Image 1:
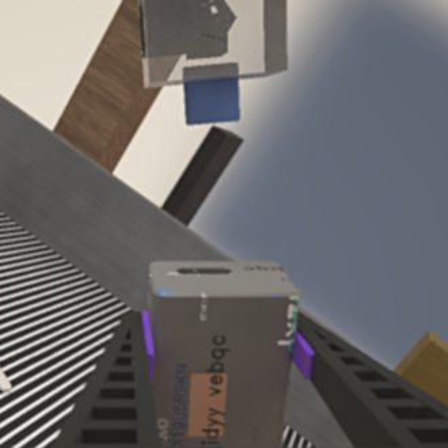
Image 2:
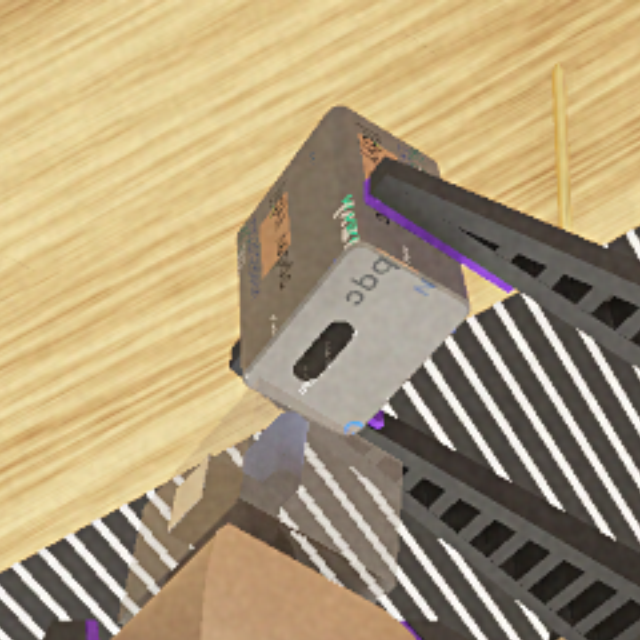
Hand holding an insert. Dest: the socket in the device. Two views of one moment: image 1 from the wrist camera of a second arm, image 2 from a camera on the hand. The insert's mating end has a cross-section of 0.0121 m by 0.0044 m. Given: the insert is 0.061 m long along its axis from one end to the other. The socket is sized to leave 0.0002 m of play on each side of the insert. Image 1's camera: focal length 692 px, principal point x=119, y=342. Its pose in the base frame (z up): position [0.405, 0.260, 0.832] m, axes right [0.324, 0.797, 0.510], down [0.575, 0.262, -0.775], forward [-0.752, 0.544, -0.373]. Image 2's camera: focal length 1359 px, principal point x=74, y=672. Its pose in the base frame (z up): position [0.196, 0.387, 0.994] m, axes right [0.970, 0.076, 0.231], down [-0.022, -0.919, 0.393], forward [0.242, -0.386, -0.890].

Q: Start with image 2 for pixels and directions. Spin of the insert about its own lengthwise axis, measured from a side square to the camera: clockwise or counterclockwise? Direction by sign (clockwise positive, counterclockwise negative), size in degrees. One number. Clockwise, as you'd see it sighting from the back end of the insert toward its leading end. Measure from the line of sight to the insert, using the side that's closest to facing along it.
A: 29
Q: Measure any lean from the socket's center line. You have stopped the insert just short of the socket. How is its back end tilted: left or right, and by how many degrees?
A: Left, 8°
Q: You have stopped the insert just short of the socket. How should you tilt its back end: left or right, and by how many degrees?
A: Right, 8°
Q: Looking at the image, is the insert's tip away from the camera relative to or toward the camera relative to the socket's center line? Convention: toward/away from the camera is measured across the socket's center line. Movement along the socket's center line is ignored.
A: Toward
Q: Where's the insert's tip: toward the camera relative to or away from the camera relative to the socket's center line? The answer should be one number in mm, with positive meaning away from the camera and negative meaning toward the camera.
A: -9
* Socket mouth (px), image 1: x=204, y=271
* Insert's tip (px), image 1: x=212, y=123
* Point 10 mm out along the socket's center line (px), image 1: x=206, y=227
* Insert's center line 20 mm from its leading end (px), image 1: x=208, y=24
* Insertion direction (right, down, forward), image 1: [0.00, 0.92, 0.40]
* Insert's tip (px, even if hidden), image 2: x=275, y=440
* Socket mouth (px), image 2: x=323, y=351
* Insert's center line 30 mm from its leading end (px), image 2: x=251, y=600
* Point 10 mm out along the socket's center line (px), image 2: x=327, y=392
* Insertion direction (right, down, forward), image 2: [0.05, -0.76, 0.65]
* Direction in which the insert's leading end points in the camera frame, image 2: [0.19, -0.76, 0.62]
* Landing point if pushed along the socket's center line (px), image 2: x=266, y=309
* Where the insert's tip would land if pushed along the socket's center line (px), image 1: x=205, y=255
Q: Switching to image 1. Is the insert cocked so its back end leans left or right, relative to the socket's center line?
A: Left
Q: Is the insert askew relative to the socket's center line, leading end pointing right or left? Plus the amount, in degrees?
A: Right, 6 degrees
